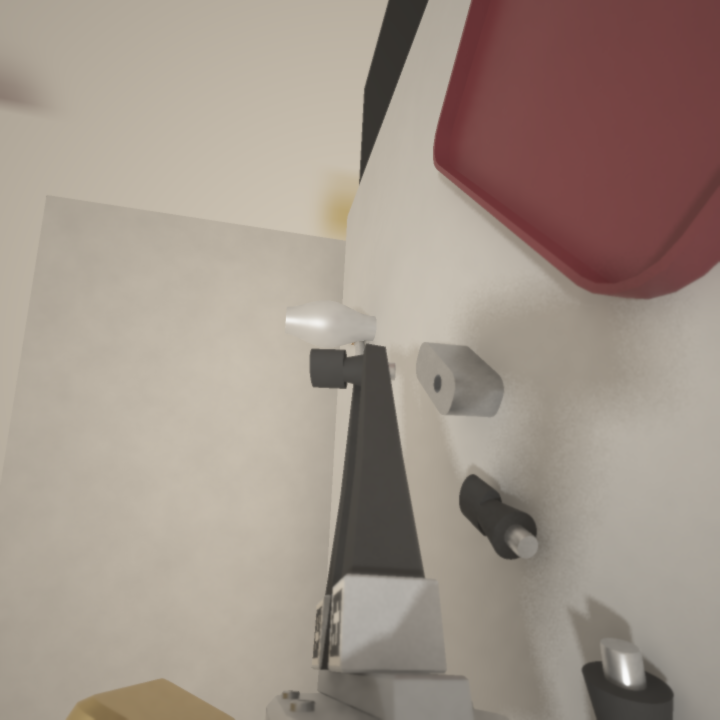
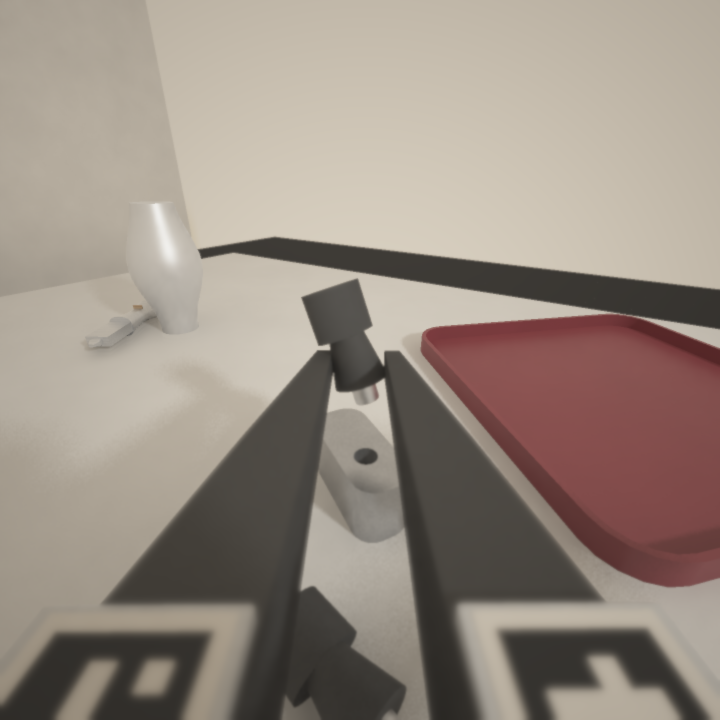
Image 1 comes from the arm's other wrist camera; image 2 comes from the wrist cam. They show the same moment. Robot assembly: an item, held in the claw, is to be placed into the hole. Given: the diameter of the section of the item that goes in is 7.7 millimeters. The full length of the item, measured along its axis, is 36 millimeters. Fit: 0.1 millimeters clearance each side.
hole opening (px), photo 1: (437, 383)
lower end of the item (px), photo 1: (395, 371)
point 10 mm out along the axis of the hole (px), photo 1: (415, 382)
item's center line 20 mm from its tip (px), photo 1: (348, 369)
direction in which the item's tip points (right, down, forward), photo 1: [0.99, 0.04, -0.15]
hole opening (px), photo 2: (365, 456)
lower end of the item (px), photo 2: (367, 399)
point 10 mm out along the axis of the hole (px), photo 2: (366, 430)
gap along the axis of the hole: 18.3 mm
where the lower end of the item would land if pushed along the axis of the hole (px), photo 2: (366, 446)
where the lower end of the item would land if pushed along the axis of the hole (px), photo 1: (435, 374)

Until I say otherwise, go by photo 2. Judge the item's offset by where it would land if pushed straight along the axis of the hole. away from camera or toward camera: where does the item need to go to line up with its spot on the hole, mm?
toward camera, 4.5 mm

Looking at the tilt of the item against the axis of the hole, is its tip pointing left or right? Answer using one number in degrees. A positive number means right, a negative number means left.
18

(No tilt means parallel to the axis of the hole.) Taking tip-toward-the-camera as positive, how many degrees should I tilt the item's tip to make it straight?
-12 degrees
